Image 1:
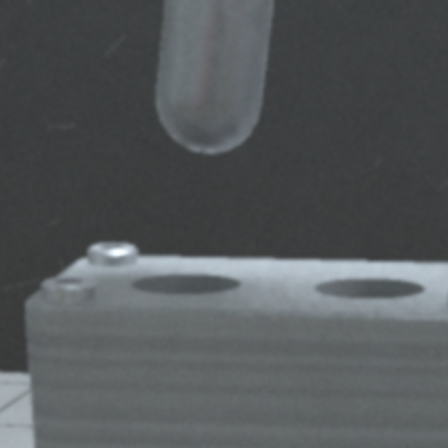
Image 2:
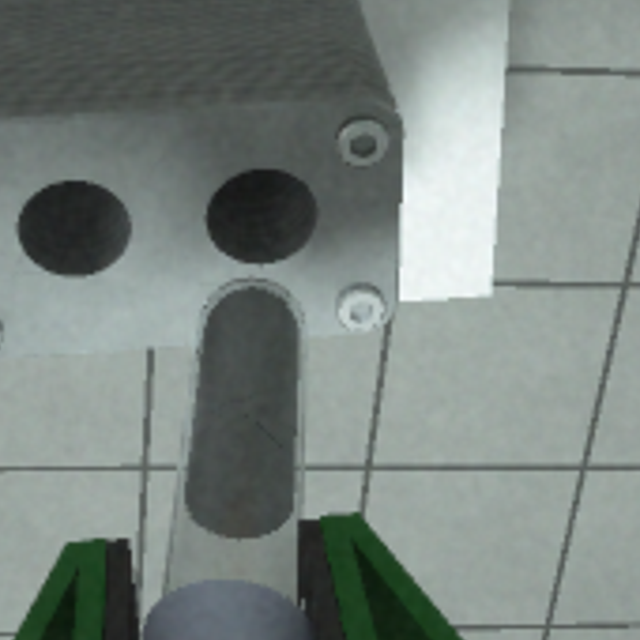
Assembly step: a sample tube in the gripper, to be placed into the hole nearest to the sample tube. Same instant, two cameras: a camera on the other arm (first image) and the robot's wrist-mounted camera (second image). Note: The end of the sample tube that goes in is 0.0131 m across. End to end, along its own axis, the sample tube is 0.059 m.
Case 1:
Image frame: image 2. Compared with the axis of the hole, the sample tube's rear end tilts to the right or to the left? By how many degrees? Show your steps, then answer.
Tip at (254, 299)
30 mm back along its center line: (240, 480)
If it were straight, that would be at (279, 467)
The difference has a component of 40.9 px to the left
At about 9.78 px/mm, that's 40.9 / 9.78 = 4.2 mm
Its rear end leans asin(4.2 / 30) = 8° that way, so its tip points to the right
Answer: 8° left
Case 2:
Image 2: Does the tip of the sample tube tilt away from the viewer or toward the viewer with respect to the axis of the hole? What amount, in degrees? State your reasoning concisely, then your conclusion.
If it were straight, the sample tube would be seen about 35° from end-on
It's seen about 38° from end-on
Its rear end leans 38 - 35 = 3° away from the viewer, so its tip points toward the viewer
Answer: 3° toward
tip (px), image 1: (202, 151)
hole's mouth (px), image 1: (186, 283)
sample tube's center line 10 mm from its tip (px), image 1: (212, 70)
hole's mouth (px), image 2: (261, 217)
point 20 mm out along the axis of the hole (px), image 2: (277, 306)
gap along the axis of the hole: 16.7 mm
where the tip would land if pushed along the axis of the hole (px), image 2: (242, 225)
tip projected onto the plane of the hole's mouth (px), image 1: (206, 282)
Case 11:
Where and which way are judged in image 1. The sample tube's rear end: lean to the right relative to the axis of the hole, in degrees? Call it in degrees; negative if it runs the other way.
+8
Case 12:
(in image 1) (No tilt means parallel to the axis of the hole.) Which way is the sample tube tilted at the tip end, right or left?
Left
